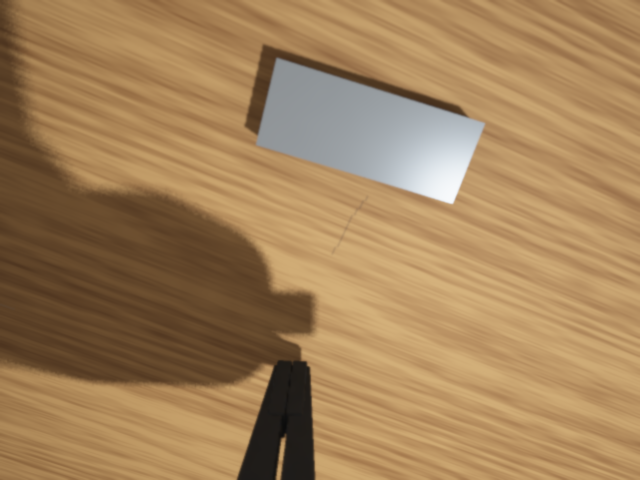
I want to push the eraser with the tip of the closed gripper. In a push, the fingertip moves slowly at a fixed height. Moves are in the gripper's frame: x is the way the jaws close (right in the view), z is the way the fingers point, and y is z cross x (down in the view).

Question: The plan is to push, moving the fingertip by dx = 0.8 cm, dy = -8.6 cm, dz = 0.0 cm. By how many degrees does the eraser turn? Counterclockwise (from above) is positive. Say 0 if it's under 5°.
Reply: -33

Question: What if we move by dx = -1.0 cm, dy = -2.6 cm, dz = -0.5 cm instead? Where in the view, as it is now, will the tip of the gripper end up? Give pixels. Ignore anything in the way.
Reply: [259, 307]

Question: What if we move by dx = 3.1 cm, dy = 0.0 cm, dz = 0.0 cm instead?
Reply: [385, 374]
